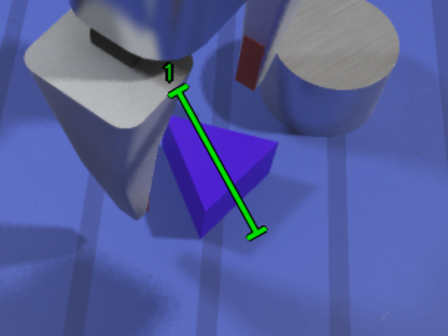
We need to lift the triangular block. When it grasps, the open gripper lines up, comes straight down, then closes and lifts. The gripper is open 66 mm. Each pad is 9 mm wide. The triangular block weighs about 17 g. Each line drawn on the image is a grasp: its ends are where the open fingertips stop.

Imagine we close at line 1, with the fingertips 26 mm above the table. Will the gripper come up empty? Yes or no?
Yes
